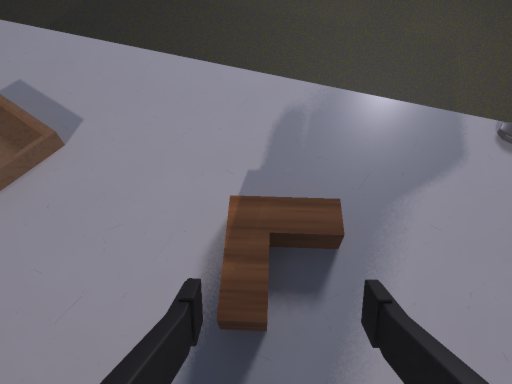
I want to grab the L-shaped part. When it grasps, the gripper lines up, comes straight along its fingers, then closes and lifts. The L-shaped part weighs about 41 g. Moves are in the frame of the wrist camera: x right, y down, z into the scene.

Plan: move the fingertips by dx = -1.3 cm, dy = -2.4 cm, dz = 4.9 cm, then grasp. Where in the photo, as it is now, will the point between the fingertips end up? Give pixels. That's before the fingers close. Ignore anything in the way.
(254, 234)

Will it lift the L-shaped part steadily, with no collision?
Yes

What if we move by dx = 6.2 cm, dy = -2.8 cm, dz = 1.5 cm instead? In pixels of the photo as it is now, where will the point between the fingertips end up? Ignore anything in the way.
(402, 235)

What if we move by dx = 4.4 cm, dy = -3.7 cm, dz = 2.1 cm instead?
(362, 216)

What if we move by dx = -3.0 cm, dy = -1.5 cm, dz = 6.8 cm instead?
(228, 244)
